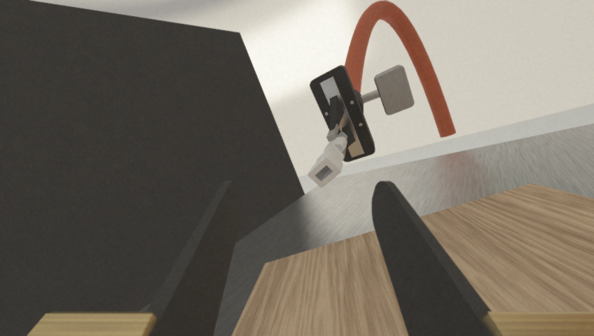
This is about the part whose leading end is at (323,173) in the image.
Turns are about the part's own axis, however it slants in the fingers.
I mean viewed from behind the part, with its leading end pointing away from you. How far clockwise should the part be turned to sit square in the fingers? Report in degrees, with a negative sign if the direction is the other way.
-22.7

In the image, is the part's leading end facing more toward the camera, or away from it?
Toward

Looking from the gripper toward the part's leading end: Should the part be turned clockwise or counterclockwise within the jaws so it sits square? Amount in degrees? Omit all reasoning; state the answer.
Counterclockwise, 22.7°

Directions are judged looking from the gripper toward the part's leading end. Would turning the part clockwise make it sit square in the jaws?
No
